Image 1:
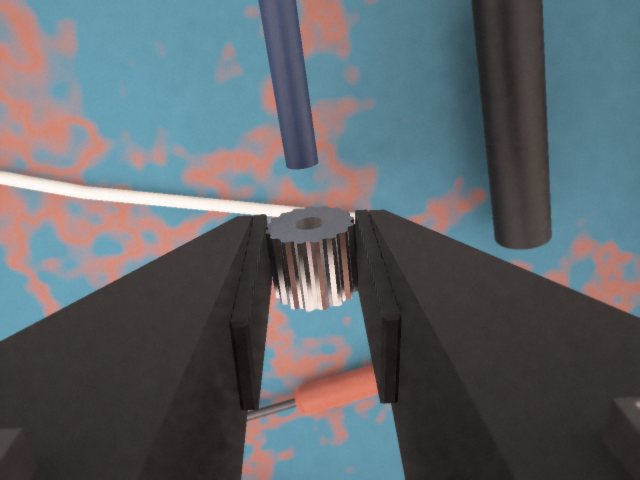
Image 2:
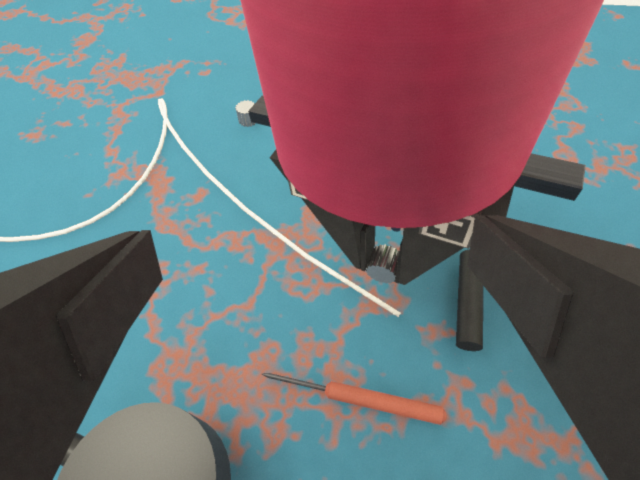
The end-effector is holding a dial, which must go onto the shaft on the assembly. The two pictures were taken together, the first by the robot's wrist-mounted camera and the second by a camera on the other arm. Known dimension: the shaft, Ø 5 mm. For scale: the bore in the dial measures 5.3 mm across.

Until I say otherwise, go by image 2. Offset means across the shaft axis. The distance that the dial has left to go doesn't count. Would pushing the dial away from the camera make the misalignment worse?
Yes
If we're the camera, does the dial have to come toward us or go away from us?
toward us
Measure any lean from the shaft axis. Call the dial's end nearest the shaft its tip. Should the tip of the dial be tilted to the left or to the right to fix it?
The tip should be tilted to the left.
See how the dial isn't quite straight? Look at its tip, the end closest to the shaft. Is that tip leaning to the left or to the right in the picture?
Right
